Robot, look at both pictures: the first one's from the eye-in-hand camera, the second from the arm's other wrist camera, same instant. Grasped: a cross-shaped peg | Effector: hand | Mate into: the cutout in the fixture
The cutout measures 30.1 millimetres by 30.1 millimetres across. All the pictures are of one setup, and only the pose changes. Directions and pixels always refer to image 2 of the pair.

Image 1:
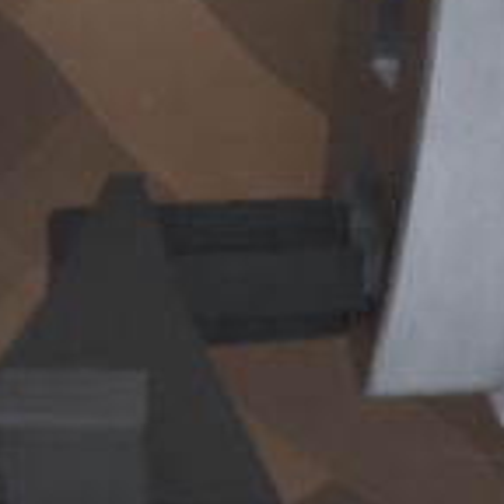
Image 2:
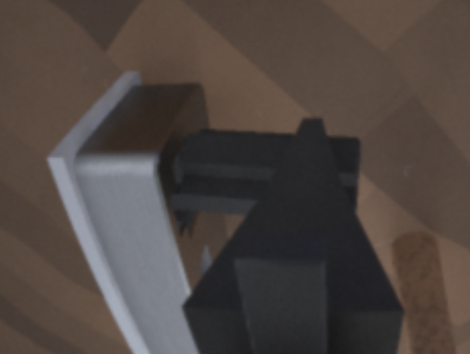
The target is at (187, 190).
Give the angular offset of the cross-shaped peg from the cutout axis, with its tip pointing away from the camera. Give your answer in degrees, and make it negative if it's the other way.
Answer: 4

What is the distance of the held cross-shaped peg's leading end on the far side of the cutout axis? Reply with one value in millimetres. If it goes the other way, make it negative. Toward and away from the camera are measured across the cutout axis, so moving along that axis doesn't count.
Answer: -3

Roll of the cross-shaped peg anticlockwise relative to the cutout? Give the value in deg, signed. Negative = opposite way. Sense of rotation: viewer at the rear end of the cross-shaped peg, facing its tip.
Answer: 24

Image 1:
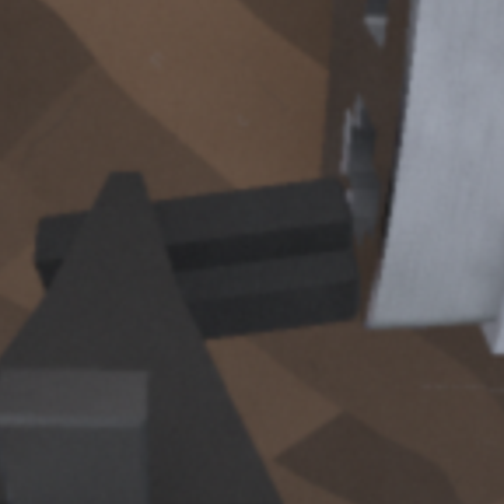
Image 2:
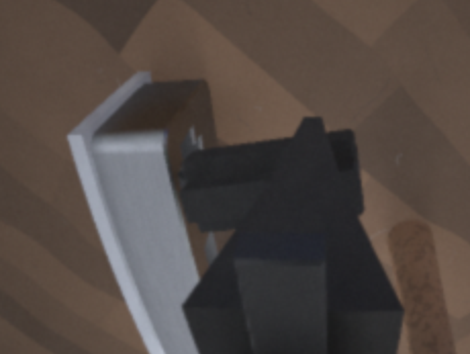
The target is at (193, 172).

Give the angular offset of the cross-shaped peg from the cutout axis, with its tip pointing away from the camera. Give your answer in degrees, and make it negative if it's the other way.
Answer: 4

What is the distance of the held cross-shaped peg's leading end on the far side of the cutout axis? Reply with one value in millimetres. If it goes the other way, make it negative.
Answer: -18

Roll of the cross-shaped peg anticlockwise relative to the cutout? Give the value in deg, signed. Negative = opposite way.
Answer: -10

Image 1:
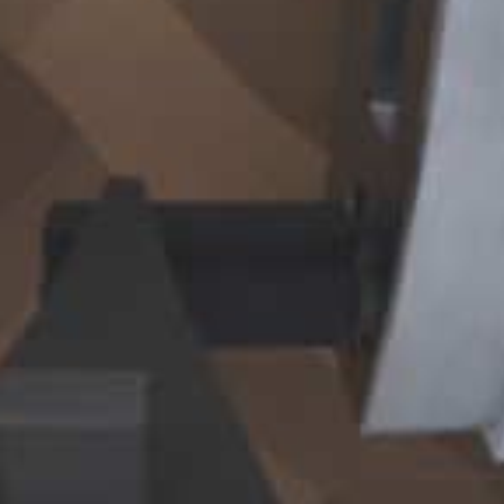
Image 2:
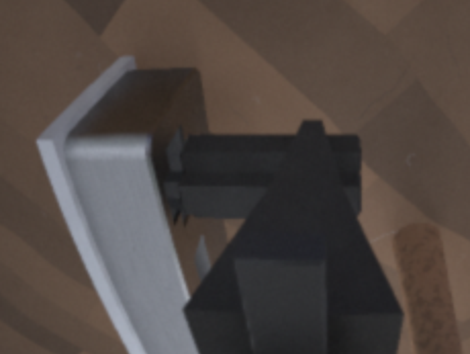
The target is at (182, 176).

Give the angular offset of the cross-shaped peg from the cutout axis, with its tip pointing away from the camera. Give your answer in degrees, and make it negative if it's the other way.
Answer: 0

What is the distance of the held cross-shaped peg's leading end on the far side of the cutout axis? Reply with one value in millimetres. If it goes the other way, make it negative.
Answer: 0

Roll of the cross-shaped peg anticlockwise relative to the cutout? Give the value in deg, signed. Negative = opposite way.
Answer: 0

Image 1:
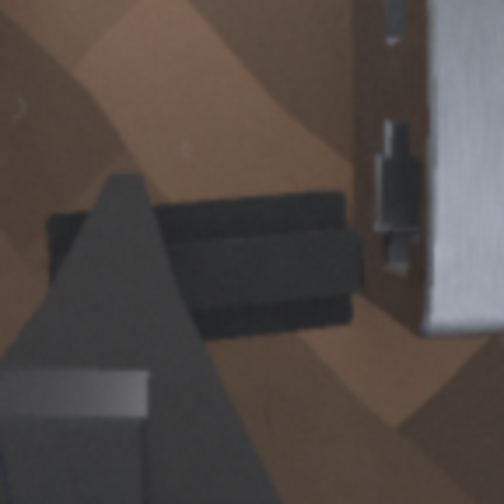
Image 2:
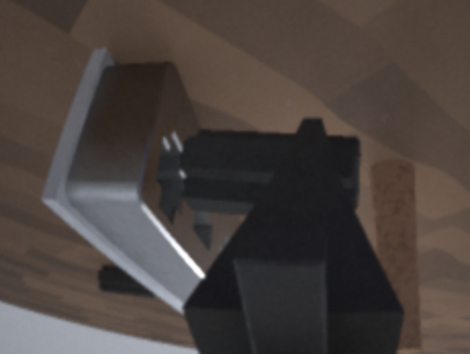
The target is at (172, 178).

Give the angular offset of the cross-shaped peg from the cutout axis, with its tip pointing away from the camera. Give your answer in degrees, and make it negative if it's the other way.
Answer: 7

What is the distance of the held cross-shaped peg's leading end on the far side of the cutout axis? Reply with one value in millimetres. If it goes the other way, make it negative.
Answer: -12

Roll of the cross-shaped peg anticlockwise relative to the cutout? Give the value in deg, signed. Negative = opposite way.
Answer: 2

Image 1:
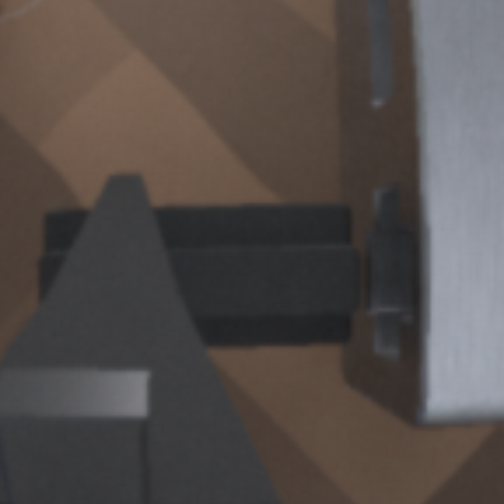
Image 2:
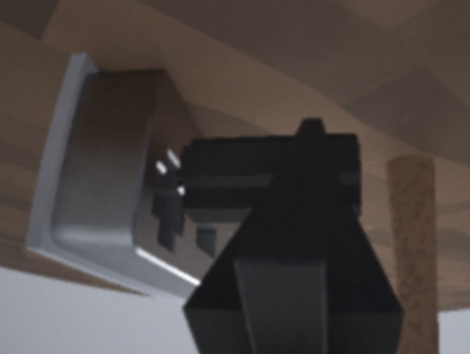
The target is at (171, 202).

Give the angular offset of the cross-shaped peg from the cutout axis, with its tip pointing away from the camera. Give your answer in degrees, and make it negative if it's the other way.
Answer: 1

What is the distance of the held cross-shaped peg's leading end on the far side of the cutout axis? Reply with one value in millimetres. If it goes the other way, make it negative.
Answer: 3

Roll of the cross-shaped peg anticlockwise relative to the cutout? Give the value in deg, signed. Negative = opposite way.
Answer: -7
